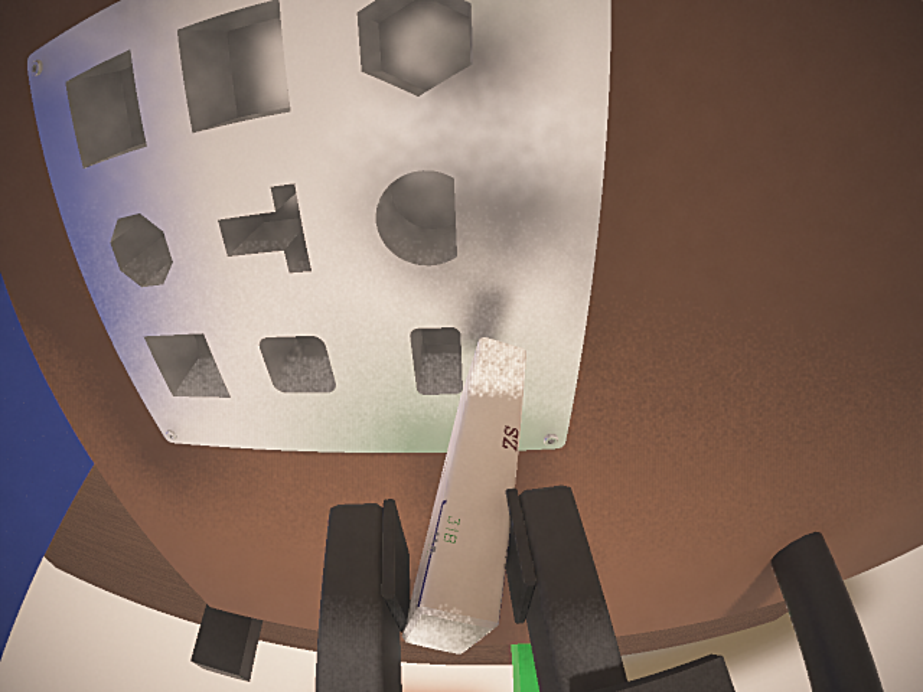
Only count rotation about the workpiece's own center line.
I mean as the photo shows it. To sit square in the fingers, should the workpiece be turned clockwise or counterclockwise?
Counterclockwise

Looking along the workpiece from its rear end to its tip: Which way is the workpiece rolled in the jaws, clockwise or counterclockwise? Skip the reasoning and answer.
Clockwise
